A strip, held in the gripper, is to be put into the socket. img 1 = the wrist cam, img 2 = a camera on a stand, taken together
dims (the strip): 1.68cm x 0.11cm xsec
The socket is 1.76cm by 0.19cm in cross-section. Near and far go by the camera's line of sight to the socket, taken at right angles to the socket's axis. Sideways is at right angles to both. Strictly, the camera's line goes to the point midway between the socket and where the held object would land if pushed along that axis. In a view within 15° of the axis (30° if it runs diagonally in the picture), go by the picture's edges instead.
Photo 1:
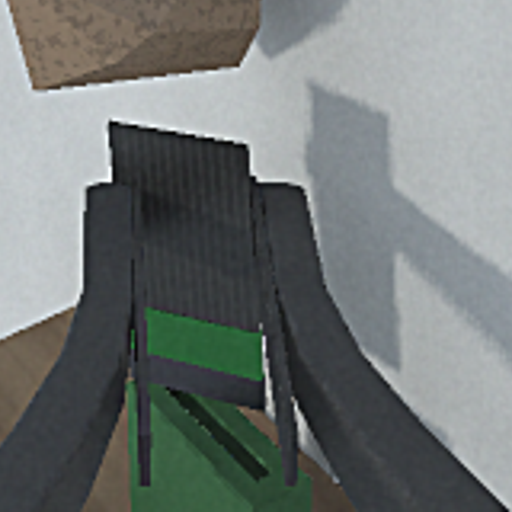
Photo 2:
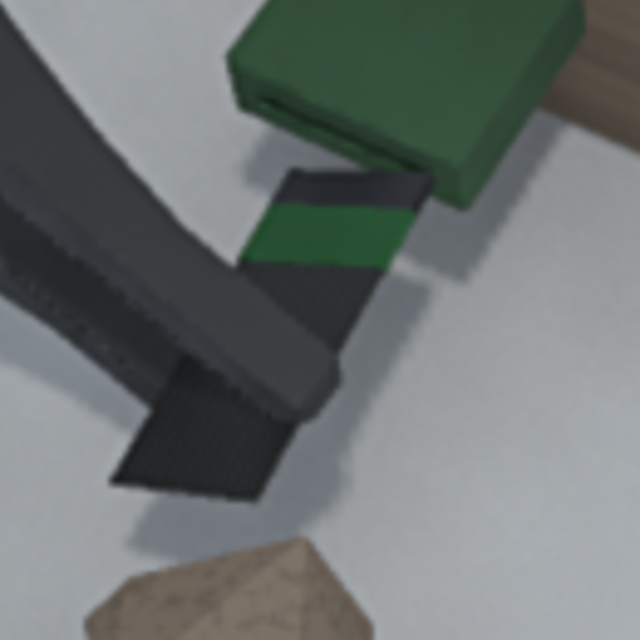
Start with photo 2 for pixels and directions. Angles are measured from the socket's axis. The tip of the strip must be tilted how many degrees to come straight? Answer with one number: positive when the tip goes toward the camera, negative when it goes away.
+2°

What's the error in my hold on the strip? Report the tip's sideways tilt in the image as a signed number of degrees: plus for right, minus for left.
-4°

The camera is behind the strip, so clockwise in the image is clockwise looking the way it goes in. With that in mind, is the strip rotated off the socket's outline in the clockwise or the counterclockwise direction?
It's rotated off in the counterclockwise direction.

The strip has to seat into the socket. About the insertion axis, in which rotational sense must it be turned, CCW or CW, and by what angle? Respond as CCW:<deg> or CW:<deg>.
CW:30

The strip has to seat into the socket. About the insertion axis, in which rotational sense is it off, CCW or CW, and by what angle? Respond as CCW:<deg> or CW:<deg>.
CCW:30

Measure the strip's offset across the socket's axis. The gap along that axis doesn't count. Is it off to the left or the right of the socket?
right

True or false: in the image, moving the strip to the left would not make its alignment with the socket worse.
True

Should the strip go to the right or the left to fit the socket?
It should go to the left.

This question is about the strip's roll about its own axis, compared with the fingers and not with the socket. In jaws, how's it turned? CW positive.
+27°

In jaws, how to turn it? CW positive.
-27°
